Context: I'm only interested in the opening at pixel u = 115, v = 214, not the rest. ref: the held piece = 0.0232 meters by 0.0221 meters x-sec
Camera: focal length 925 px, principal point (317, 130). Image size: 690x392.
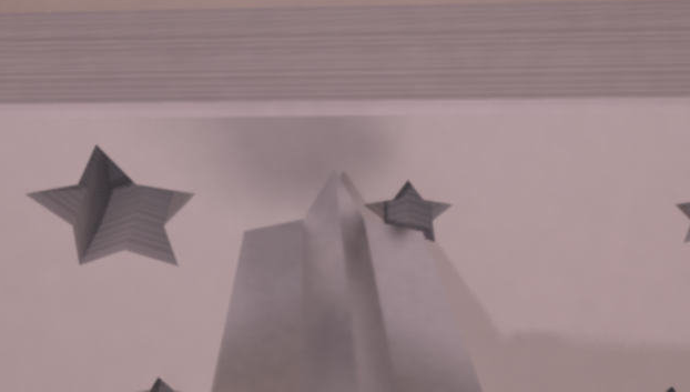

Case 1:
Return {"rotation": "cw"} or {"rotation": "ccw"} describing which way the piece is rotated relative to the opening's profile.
{"rotation": "cw"}
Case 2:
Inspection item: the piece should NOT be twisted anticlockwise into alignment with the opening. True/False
False
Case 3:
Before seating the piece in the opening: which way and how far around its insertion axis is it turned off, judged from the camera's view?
clockwise 3°
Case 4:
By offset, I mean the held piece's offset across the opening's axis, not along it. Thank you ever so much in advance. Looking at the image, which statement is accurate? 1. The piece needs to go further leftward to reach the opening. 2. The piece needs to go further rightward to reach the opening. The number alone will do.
1
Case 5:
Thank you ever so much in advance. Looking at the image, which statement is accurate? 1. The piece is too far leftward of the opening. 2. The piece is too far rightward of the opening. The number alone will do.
2
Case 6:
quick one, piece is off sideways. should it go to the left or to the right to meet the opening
to the left
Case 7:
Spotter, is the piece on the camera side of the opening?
Yes
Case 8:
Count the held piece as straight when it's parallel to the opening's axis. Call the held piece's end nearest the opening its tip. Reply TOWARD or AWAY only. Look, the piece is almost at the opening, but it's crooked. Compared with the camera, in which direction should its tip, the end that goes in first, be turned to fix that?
TOWARD
